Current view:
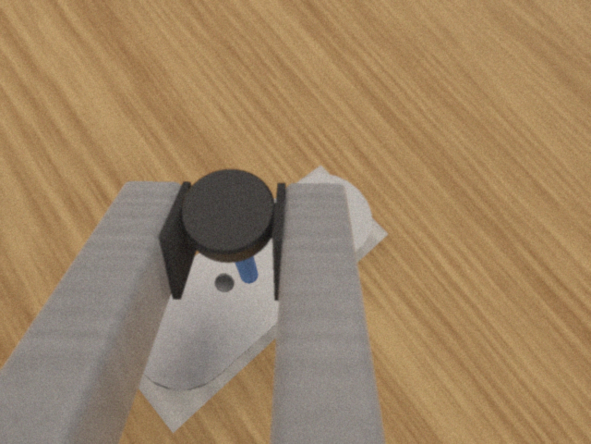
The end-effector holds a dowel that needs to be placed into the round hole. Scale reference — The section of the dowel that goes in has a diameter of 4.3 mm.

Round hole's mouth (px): [224, 282]
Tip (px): [249, 274]
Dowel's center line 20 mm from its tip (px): [238, 243]
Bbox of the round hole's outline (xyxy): [215, 273, 234, 291]
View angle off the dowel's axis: 19°
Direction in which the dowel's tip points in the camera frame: [0.00, 0.42, 0.91]
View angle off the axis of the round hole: 18°
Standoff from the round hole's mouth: 21.1 mm
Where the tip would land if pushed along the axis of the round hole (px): [238, 299]
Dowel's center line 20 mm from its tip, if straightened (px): [263, 242]
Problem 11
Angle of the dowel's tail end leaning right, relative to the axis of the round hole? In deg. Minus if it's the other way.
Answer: -13
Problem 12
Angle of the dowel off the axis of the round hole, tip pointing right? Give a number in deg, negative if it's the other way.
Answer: 13
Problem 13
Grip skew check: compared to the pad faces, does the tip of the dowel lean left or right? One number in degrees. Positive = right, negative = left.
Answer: 0
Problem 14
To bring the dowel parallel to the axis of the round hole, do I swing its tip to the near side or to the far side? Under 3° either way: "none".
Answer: Near side
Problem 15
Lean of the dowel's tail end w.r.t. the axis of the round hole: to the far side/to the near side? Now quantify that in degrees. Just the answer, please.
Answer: Near side, 5°
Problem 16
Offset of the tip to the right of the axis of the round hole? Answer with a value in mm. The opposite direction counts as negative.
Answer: 5.2
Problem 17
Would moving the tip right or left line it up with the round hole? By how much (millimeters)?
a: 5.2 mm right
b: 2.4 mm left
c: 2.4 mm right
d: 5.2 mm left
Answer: d
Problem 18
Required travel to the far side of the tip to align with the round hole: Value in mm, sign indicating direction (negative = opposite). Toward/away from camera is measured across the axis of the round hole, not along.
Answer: 3.2
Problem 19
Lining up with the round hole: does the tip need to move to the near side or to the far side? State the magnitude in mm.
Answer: Far side, 3.2 mm
